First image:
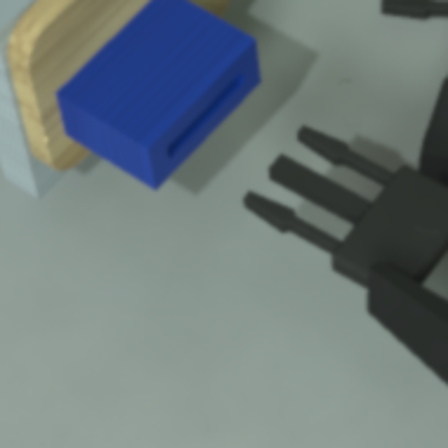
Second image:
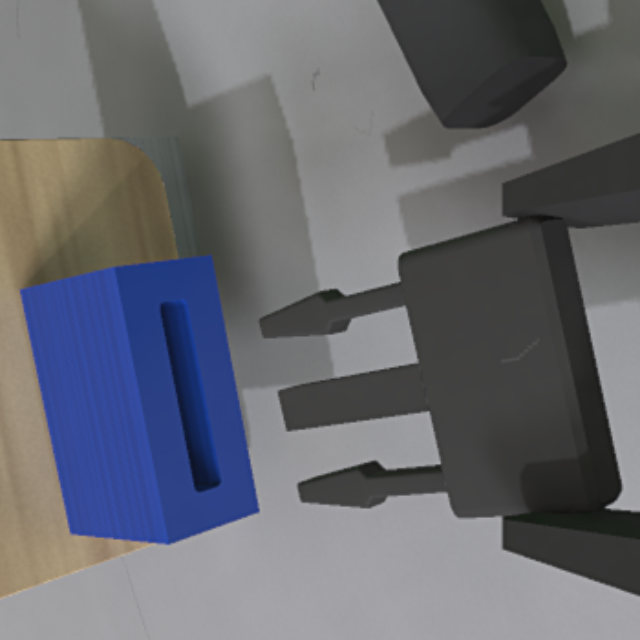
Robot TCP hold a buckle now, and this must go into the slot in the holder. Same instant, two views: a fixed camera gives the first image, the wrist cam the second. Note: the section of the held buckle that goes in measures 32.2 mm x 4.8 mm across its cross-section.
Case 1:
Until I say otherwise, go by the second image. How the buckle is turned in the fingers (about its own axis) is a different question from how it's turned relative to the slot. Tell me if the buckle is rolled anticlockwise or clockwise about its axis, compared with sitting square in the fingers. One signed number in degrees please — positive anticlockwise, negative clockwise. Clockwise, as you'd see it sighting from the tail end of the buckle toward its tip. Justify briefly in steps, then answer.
Across its tip, its midline runs from (269,316) to (312,499)
Square in the fingers, that would run from (283,315) to (299,502)
So it's rolled about 11° anticlockwise
Answer: 11

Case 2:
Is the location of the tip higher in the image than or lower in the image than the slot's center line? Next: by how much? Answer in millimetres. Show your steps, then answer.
Tip at (291,408), slot at (191,396)
Gap along the axis ≈ 26.4 mm
Pushed straight in, it lands at (192,413)
Its miss has a component of 17.3 px toward the bottom of the picture
Scale that way ≈ 5.84 px/mm
Offset = 17.3 / 5.84 = 3.0 mm
Answer: 3.0 mm lower

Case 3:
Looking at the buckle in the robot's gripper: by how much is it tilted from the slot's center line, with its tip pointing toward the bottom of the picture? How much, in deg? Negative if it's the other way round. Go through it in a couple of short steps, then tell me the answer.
Tip at (291,408)
50 mm back along its center line: (561,363)
If it were straight, that would be at (556,394)
The difference has a component of 30.6 px toward the top of the picture
At about 8.25 px/mm, that's 30.6 / 8.25 = 3.7 mm
Its tail end leans asin(3.7 / 50) = 4° that way, so its tip points toward the bottom of the picture
Answer: 4

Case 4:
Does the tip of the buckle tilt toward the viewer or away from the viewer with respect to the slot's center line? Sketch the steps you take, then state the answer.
If it were straight, the buckle would be seen about 39° from end-on
It's seen about 41° from end-on
Its tail end leans 41 - 39 = 2° away from the viewer, so its tip points toward the viewer
Answer: Toward
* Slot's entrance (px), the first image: (206,114)
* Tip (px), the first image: (273,165)
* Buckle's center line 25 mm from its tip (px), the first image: (351,207)
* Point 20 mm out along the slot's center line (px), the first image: (262,148)
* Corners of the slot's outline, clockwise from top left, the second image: (158,302), (186,298), (222,485), (195,494)
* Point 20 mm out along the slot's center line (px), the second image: (263,390)
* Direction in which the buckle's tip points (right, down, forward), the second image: [-0.75, 0.13, 0.65]
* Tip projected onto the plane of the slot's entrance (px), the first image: (199,121)

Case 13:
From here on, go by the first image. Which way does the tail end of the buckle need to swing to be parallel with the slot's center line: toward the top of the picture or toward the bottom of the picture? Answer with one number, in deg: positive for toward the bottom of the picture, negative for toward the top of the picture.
2

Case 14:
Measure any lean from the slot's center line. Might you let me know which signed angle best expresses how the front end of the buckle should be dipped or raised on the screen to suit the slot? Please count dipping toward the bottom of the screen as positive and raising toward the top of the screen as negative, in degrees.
-2°
